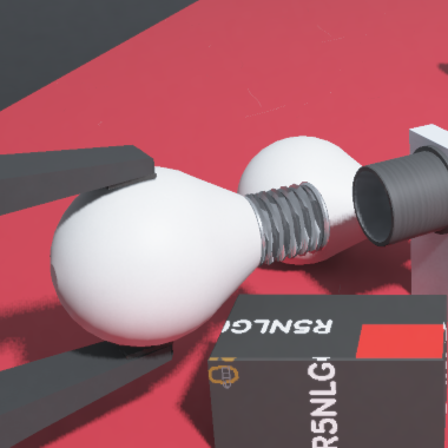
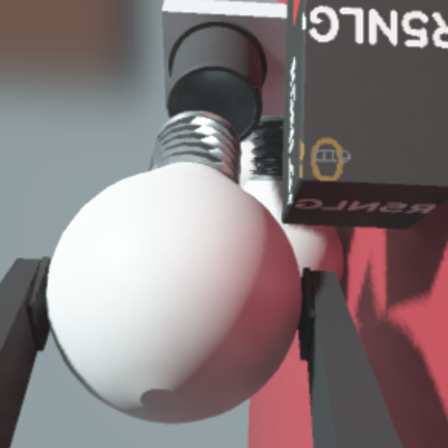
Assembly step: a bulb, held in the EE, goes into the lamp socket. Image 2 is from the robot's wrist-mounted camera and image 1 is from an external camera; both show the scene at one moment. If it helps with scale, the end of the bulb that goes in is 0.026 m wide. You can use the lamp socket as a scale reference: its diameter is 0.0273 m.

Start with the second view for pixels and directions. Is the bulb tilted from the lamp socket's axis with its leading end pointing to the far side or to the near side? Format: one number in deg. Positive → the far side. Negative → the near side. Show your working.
If it were straight, the bulb would be seen about 35° from end-on
It's seen about 35° from end-on
Its tail end leans 35 - 35 = 0°
So: 0
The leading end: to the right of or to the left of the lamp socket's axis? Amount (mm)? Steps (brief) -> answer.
Leading end at (199, 146), lamp socket at (214, 108)
Gap along the axis ≈ 25.1 mm
Pushed straight in, it lands at (203, 102)
Its miss has a component of 11.4 px left
Scale that way ≈ 3.08 px/mm
Offset = 11.4 / 3.08 = 3.7 mm
So: 3.7 mm left
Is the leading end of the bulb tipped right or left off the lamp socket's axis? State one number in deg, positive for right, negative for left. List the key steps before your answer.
Leading end at (199, 146)
50 mm back along its center line: (181, 265)
If it were straight, that would be at (187, 265)
The difference has a component of 5.8 px left
At about 4.19 px/mm, that's 5.8 / 4.19 = 1.4 mm
Its tail end leans asin(1.4 / 50) = 2° that way, so its leading end points right
So: 2
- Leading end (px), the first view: (314, 216)
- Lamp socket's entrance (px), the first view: (372, 206)
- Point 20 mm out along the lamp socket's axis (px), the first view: (324, 219)
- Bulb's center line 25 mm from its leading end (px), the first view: (248, 231)
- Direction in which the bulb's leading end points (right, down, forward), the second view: [0.03, -0.69, 0.73]
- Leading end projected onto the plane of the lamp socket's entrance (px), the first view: (375, 199)
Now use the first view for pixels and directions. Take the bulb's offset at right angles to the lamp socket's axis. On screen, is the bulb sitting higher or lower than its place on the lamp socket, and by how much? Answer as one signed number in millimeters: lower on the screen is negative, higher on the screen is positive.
+2.2 mm
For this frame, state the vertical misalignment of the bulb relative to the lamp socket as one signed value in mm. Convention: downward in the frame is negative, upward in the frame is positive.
+2.2 mm
